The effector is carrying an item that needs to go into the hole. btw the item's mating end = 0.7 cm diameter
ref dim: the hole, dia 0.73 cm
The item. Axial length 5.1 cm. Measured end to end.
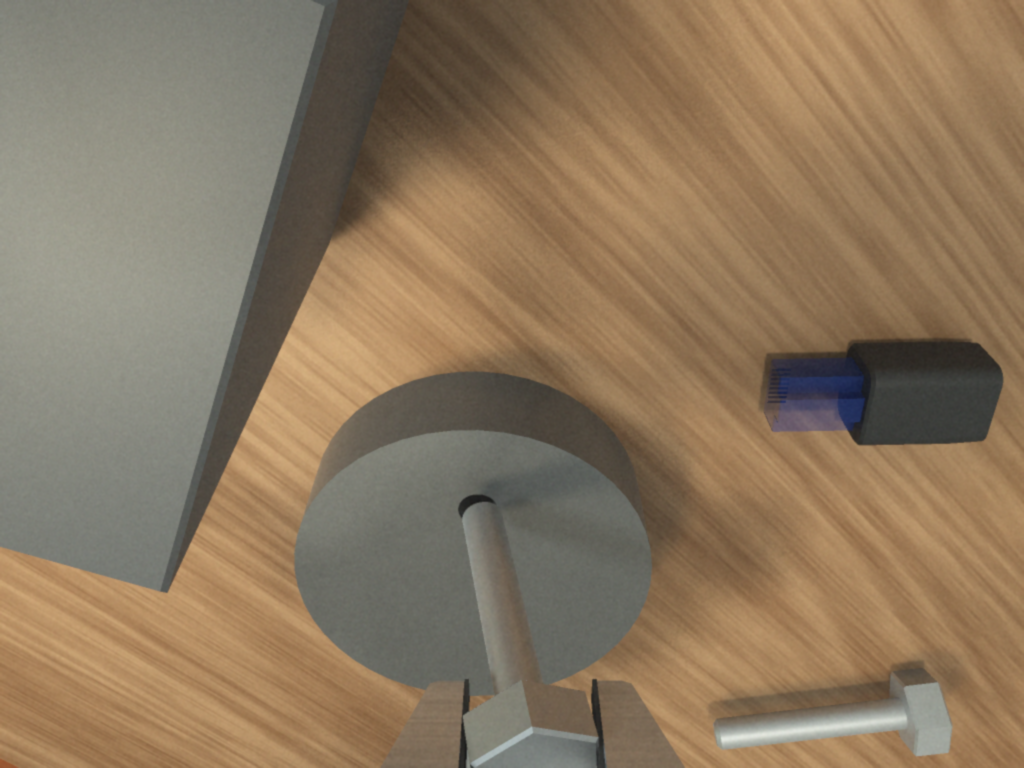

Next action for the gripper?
Swing the item's rear end 10° left, pivoting on its leading end. Move the item 1 mm left and 2 mm farther from the camera. Then push it straight in.
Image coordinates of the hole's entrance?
(478, 510)
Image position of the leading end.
(481, 514)
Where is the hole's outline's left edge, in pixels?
(458, 509)
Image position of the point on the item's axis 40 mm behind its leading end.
(521, 701)
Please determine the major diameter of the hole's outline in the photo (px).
40 px
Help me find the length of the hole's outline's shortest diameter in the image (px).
31 px
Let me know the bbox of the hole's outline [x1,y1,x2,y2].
[458, 494, 498, 525]
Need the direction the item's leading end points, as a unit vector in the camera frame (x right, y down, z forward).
[-0.17, -0.53, 0.83]
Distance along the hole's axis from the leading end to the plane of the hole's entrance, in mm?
4 mm
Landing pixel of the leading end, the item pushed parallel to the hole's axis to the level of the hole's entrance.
(482, 499)
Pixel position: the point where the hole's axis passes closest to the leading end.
(477, 524)
